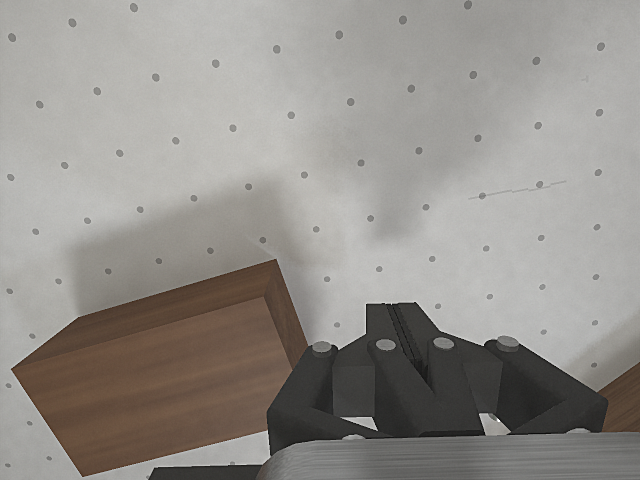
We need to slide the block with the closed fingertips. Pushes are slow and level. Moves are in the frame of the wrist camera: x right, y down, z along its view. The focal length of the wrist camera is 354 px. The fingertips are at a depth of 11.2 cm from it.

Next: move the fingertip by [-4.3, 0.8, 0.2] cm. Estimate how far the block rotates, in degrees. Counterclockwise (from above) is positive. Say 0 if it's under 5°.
0

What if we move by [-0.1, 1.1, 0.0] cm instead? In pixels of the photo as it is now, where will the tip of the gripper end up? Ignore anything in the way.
[387, 357]
